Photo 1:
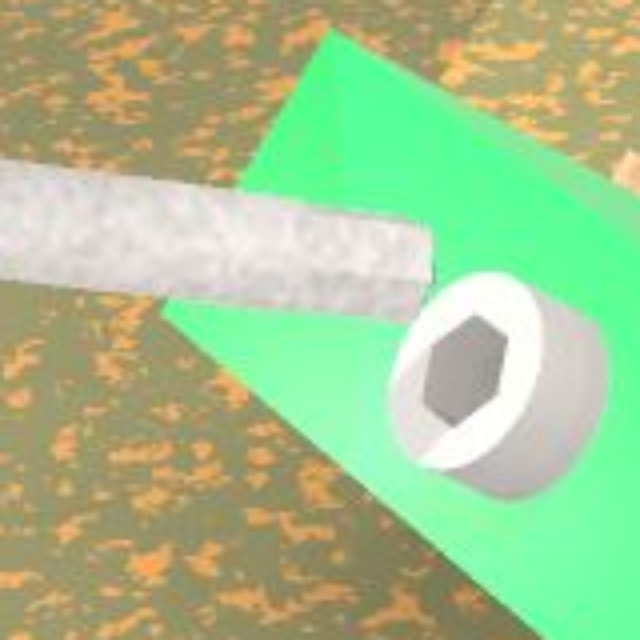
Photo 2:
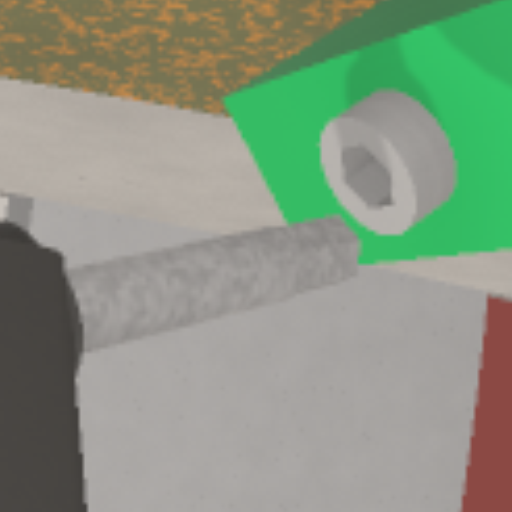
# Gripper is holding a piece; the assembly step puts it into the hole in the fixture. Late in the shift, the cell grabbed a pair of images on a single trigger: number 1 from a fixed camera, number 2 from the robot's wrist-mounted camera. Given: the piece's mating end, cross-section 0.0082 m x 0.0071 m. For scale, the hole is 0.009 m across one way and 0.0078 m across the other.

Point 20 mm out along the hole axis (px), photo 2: (244, 262)
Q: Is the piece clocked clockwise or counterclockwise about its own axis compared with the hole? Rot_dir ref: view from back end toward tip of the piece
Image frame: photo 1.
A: Counterclockwise
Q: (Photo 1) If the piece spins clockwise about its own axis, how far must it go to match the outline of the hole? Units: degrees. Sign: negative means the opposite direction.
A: 8
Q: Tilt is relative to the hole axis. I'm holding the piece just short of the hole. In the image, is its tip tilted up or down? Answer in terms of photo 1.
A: Up
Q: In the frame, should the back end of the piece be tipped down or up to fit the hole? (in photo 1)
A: up
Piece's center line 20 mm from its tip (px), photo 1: (159, 239)
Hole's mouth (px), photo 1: (464, 370)
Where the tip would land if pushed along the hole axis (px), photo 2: (387, 213)
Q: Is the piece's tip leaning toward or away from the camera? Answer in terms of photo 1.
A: It's leaning toward the camera.
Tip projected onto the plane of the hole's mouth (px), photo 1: (494, 311)
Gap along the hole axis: 8.4 mm
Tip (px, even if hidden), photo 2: (338, 249)
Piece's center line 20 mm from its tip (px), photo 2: (209, 279)
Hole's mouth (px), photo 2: (366, 177)
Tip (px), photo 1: (415, 271)
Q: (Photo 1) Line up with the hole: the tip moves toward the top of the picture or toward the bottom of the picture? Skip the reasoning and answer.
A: Down
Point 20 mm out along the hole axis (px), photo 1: (271, 276)
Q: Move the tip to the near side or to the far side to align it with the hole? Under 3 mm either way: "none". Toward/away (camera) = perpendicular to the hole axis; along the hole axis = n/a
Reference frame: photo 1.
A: none
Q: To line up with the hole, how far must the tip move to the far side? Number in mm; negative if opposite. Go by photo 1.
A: 0.1
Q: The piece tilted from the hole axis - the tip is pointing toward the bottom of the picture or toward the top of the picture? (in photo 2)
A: Down
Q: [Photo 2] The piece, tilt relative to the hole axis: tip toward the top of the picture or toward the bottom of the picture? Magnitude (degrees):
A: Down, 15°
